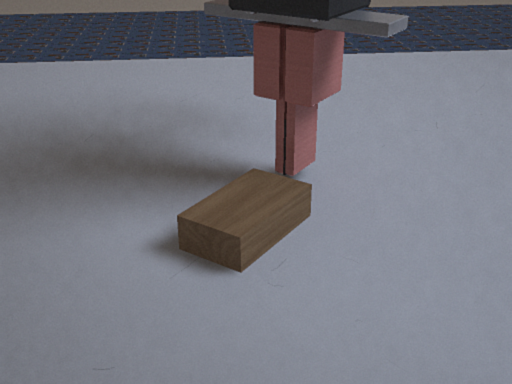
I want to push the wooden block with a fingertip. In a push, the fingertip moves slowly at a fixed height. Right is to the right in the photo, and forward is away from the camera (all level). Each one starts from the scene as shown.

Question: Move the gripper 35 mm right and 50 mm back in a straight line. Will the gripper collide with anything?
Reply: No

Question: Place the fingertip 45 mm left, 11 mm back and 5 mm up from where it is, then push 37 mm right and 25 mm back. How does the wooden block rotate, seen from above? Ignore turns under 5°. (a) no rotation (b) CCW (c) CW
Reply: c

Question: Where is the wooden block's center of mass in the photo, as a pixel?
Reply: [247, 215]

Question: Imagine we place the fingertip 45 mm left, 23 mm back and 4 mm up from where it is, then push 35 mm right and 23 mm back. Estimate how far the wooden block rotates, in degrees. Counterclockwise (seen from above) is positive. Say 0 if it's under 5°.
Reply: -32

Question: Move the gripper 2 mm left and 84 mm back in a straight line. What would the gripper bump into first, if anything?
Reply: The wooden block

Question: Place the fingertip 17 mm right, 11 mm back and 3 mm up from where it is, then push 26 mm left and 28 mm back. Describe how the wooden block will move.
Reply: It slides along with almost no turn.

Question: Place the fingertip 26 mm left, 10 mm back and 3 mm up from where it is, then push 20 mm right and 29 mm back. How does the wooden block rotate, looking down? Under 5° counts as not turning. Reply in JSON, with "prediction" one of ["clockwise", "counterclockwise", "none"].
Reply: {"prediction": "clockwise"}

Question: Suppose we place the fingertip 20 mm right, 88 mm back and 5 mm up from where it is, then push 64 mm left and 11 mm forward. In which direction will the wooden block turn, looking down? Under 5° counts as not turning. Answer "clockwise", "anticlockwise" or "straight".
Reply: clockwise

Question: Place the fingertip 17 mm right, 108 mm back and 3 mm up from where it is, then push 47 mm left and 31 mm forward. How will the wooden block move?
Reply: It slides, and turns clockwise by about 15° (seen from above).

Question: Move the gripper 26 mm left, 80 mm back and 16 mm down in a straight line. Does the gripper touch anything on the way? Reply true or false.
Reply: true

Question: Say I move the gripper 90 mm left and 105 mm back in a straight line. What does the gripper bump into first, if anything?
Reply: The wooden block
